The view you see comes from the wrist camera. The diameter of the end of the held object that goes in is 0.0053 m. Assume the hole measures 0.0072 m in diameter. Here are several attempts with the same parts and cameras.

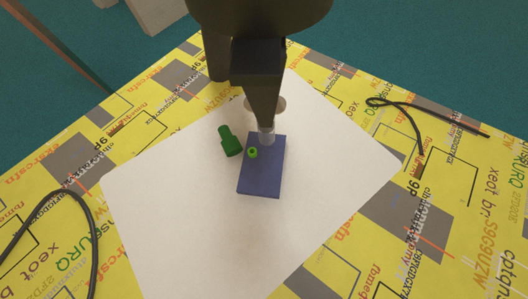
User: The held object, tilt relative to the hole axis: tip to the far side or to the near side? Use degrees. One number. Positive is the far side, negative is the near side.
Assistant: 0

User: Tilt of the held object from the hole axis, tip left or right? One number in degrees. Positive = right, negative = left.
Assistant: 0

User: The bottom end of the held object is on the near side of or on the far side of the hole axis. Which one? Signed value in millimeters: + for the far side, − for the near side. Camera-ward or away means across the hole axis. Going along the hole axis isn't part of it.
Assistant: -5
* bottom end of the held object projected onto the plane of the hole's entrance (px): (267, 152)
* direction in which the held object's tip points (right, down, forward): [0.02, 0.43, 0.90]

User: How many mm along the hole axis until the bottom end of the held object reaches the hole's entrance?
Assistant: Unclear at this size: about 13 to 40 mm. A closer look would help.

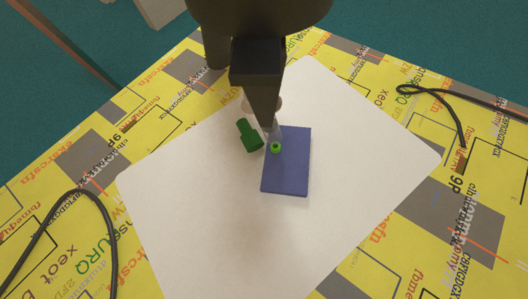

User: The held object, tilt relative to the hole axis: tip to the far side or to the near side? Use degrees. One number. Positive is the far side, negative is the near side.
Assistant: -1

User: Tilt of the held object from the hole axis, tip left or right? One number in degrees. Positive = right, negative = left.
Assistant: 9

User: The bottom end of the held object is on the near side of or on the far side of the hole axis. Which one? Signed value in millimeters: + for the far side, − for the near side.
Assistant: 2
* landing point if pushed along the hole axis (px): (276, 144)
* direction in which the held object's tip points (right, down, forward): [0.21, 0.40, 0.89]

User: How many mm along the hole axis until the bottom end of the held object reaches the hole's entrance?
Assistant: Unclear at this size: about 0 to 18 mm. A closer look would help.

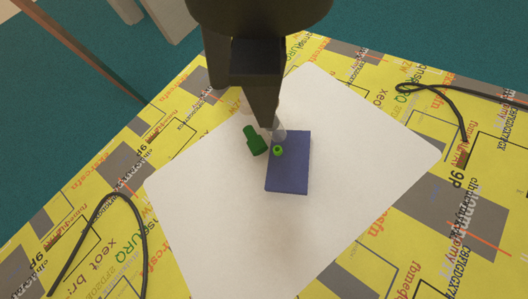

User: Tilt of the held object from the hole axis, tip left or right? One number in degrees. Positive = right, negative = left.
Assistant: 10

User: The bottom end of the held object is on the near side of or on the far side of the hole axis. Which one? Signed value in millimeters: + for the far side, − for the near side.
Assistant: -3
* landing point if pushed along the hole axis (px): (284, 149)
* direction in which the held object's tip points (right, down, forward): [0.33, 0.35, 0.88]

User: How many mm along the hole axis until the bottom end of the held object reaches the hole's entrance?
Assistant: Unclear at this size: about 17 to 45 mm. A closer look would help.

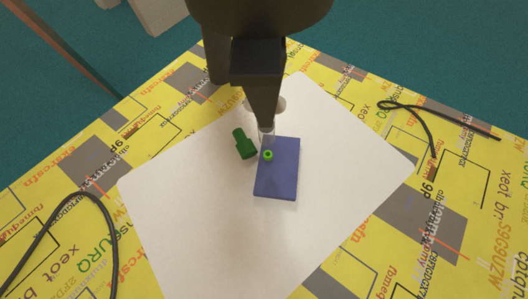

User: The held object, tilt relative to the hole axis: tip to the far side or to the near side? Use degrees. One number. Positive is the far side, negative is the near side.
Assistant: 0

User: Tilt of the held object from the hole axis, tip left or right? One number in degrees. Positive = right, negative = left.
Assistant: 0

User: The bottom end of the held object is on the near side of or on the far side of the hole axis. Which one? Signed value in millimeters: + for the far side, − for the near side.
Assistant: 0
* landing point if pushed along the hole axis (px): (267, 153)
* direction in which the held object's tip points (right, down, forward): [0.02, 0.43, 0.90]

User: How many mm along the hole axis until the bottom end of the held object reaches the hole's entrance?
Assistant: Unclear at this size: about 18 to 46 mm. A closer look would help.

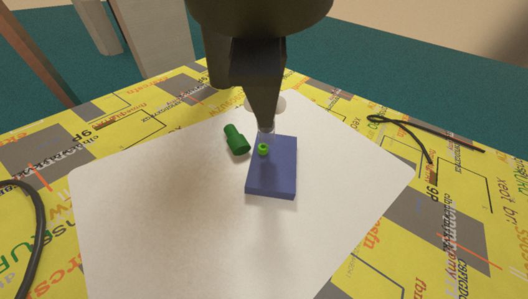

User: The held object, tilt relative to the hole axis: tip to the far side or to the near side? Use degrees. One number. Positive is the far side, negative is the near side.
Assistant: 16

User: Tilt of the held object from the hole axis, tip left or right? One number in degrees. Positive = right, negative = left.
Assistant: 5

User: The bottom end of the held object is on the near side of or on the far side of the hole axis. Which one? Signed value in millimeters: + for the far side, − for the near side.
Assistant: 2
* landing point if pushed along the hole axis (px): (267, 145)
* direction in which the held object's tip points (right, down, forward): [0.02, 0.43, 0.90]
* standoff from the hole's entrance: 2 mm

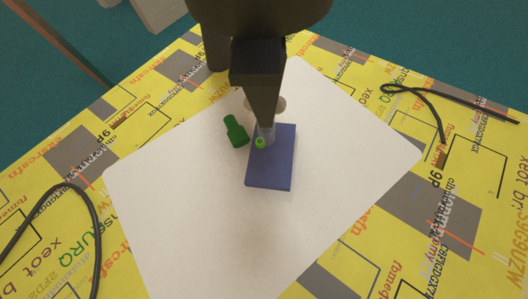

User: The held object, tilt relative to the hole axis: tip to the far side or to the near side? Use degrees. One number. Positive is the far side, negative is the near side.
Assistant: 0

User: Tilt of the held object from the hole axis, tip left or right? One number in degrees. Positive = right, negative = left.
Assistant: -2

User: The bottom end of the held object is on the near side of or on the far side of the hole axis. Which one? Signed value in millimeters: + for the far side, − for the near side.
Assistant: -9
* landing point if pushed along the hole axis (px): (267, 145)
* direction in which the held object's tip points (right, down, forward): [0.02, 0.43, 0.90]

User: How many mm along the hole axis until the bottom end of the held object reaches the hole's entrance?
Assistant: Unclear at this size: about 0 to 19 mm. A closer look would help.

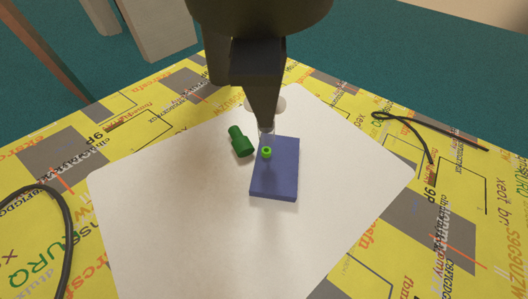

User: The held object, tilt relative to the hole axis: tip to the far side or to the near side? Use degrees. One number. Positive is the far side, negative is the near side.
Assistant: 10

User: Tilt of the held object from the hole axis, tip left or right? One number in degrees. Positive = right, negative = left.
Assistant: 4

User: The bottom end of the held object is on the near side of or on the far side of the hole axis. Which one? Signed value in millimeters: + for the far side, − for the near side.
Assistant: 1
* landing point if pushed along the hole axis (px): (266, 149)
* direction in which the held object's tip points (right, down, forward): [0.02, 0.43, 0.90]
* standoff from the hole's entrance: 11 mm

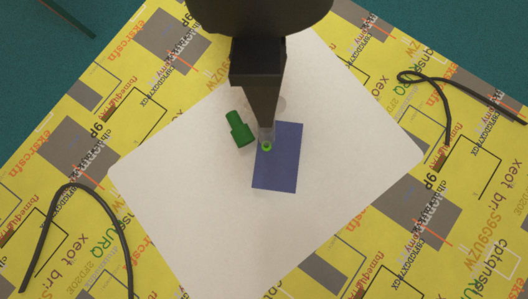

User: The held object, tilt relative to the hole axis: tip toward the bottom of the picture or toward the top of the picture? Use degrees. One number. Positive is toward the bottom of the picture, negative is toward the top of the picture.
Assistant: 19

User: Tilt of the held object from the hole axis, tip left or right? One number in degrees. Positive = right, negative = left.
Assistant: 0

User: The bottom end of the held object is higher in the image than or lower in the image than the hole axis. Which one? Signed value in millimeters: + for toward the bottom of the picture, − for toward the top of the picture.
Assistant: -1
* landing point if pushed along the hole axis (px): (267, 144)
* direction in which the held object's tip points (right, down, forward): [0.02, 0.43, 0.90]

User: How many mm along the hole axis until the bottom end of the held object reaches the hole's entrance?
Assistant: Unclear from nearly end-on: about 0 to 17 mm. A side view would help.
